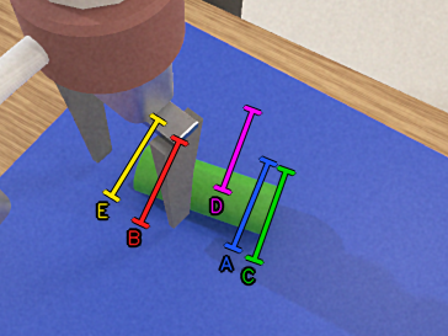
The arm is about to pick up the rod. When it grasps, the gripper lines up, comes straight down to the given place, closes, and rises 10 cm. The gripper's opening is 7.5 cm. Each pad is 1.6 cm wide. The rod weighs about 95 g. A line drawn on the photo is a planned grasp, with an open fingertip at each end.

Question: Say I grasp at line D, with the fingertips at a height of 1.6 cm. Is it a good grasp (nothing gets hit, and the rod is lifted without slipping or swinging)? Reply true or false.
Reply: false
